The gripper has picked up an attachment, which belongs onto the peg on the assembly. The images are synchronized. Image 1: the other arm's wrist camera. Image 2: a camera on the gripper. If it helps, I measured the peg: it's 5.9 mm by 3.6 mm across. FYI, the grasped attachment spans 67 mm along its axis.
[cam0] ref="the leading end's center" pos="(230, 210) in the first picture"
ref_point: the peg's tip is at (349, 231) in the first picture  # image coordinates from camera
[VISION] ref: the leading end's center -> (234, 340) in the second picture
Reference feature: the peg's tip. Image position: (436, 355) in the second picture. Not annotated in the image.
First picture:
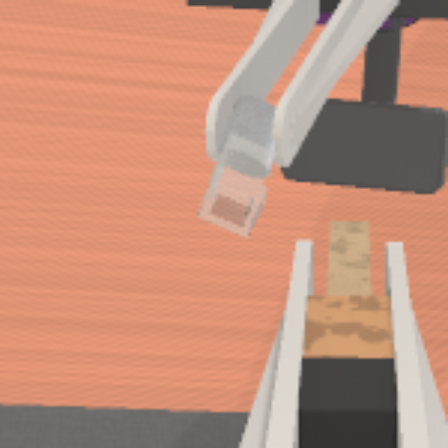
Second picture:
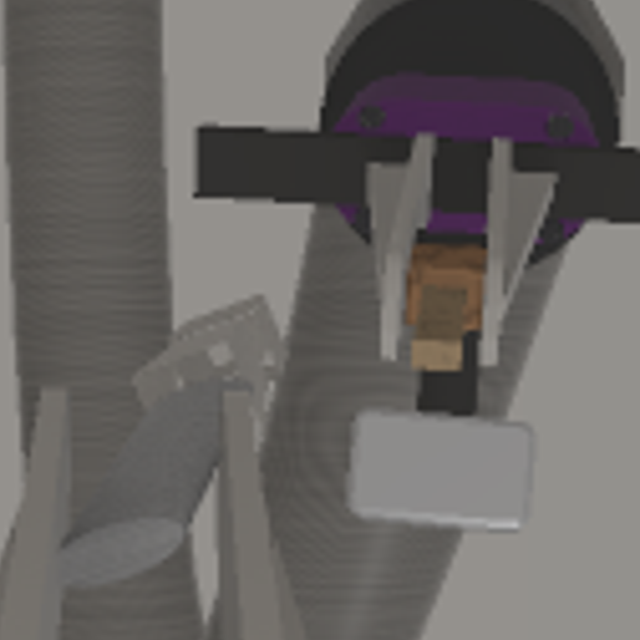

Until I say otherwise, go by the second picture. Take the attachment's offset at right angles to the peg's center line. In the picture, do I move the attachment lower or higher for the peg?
Move it lower in the picture.
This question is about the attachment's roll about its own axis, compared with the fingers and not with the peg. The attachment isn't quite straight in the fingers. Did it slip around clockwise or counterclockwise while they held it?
It slipped around counterclockwise, 24 degrees.
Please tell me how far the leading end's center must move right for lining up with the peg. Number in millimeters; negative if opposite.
21.1
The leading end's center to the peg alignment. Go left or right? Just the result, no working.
Right
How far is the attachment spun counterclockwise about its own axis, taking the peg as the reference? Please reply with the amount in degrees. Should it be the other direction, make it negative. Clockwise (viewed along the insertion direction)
25
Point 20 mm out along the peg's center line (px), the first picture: (350, 188)
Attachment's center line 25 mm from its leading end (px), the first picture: (243, 165)
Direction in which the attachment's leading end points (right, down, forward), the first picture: [0.00, 0.38, -0.93]
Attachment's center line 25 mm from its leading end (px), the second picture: (199, 401)
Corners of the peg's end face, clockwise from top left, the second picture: (412, 339), (462, 342), (460, 371), (410, 368)
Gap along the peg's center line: 26.3 mm
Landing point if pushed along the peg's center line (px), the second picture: (263, 288)
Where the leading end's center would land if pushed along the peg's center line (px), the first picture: (213, 270)
